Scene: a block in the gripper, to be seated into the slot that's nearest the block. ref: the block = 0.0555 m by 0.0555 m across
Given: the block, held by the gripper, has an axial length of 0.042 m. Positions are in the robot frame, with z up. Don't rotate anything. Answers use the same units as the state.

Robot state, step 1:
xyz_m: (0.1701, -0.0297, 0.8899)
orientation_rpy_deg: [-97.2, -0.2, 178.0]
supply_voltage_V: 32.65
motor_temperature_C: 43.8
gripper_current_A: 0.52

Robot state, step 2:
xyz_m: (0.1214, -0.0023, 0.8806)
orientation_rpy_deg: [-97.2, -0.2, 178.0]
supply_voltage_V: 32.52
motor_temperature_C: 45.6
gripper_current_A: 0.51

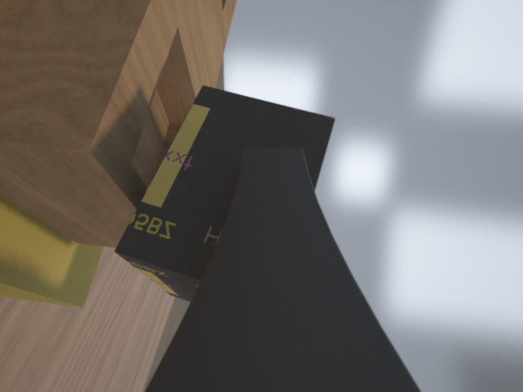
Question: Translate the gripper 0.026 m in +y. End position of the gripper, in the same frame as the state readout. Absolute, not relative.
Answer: (0.1214, 0.0237, 0.8806)
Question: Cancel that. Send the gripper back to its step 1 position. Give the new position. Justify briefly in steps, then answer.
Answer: Now at (0.1214, -0.0023, 0.8806)
Move by (0.0487, -0.0274, 0.0093)
x: 0.1214 + 0.0487 = 0.1701
y: -0.0023 - 0.0274 = -0.0297
z: 0.8806 + 0.0093 = 0.8899
So: (0.1701, -0.0297, 0.8899)
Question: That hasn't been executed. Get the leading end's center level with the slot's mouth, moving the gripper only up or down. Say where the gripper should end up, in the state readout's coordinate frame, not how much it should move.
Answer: (0.1214, -0.0023, 0.8710)
